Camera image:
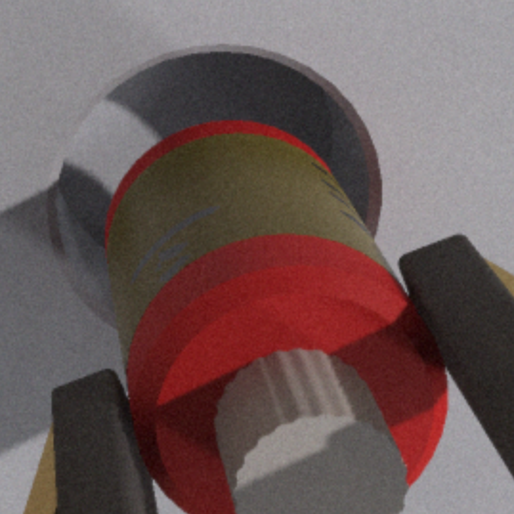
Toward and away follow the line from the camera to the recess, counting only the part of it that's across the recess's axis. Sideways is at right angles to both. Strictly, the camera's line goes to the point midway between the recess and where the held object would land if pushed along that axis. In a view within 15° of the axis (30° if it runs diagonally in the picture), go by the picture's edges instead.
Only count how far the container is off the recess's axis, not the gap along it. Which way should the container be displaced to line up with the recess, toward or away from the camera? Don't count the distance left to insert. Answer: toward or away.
toward
